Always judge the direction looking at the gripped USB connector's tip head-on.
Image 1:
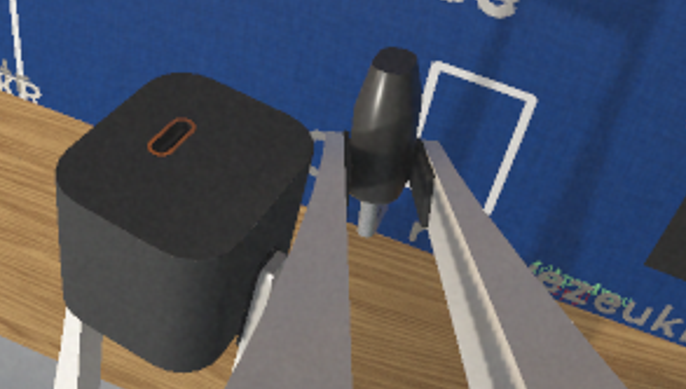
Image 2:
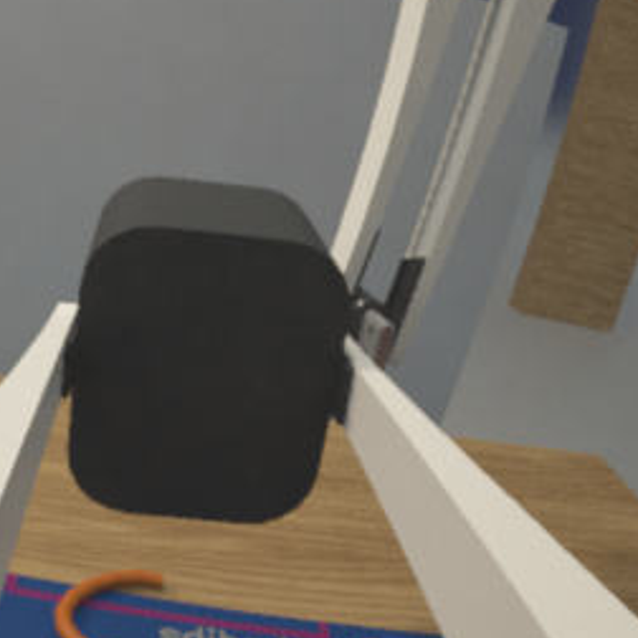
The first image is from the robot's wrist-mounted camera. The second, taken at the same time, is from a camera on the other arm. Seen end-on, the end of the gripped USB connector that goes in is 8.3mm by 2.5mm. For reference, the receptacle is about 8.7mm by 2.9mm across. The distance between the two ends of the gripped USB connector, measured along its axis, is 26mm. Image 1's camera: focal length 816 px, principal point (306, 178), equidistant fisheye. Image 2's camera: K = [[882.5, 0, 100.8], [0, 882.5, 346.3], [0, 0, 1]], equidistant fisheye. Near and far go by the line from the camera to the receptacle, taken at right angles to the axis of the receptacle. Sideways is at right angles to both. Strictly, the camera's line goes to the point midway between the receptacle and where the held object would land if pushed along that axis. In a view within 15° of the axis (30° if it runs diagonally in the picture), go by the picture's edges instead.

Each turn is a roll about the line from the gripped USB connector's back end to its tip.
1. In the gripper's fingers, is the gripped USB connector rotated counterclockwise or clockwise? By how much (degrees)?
18° counterclockwise

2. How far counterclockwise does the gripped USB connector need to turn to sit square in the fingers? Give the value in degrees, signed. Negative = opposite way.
-18
